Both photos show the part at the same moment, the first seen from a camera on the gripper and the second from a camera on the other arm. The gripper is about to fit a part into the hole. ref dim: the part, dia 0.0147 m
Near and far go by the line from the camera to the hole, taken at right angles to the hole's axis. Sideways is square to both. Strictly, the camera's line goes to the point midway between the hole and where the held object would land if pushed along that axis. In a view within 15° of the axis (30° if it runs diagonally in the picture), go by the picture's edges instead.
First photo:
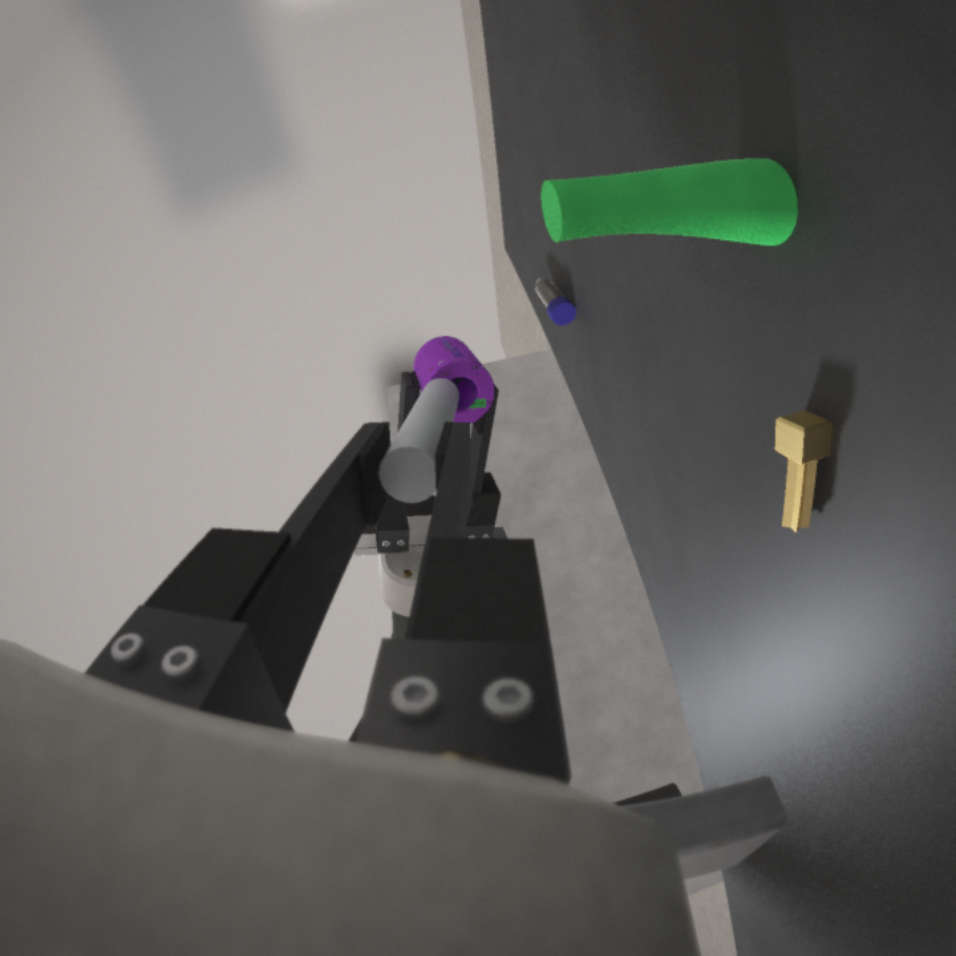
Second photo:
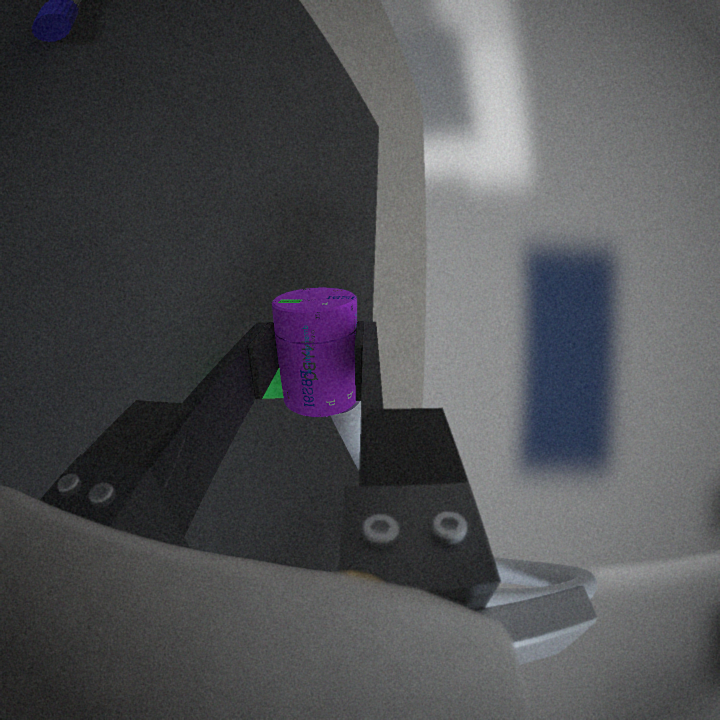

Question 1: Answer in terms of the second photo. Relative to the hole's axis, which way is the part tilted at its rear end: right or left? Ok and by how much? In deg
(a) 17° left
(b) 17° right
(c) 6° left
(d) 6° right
b
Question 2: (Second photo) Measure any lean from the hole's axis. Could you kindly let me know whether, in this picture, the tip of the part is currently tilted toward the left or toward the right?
The tip is tilted toward the left.
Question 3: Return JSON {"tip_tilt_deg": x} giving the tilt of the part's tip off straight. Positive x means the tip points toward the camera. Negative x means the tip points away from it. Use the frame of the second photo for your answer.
{"tip_tilt_deg": 5}
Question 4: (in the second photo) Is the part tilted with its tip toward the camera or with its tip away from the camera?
It's tilted 5° with its tip toward the camera.
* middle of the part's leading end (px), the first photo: [440, 395]
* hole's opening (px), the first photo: [460, 394]
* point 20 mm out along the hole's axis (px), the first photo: [472, 414]
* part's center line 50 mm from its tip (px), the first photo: [424, 435]
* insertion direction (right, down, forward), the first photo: [-0.27, -0.52, 0.81]
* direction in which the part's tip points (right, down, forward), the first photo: [0.00, -0.40, 0.92]
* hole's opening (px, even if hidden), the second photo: [321, 395]
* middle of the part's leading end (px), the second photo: [343, 400]
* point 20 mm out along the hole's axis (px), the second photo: [324, 435]
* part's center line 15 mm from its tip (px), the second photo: [355, 426]
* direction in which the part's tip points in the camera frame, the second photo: [-0.29, -0.81, -0.52]
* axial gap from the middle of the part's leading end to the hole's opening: 2 mm
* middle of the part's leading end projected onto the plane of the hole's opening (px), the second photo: [343, 395]
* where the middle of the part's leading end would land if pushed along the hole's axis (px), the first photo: [439, 393]
